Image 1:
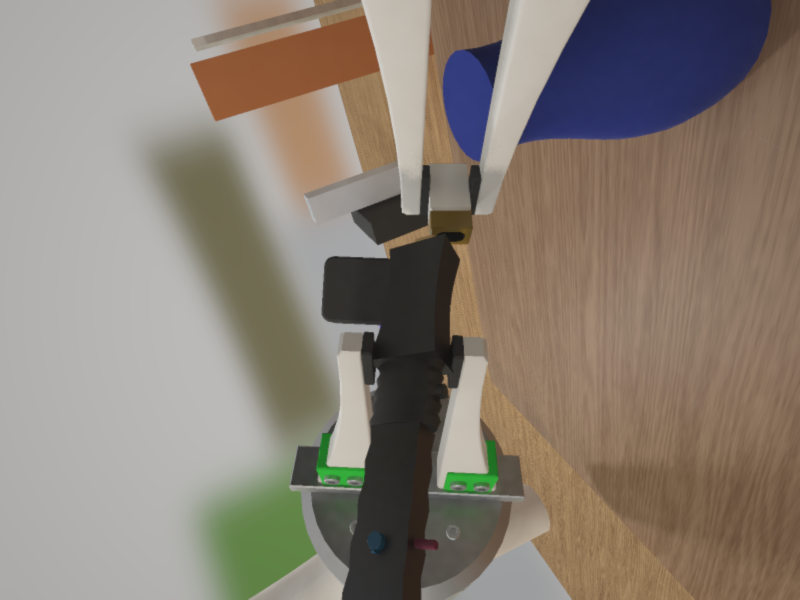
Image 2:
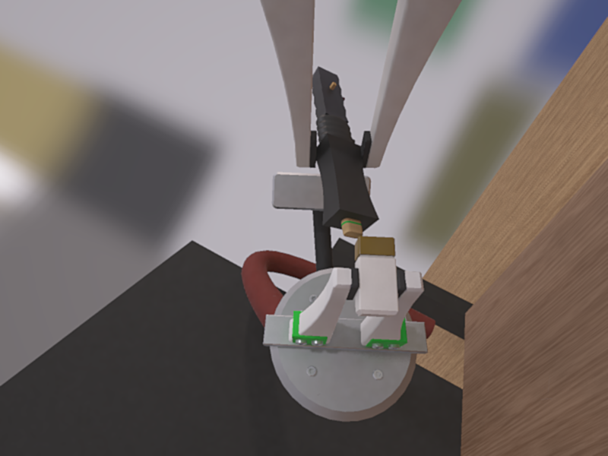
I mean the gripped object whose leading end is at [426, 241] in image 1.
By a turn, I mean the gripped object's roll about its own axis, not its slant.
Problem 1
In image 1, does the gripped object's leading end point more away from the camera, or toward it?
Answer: away
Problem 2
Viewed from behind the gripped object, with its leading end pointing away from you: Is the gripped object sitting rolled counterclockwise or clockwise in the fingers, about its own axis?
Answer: counterclockwise
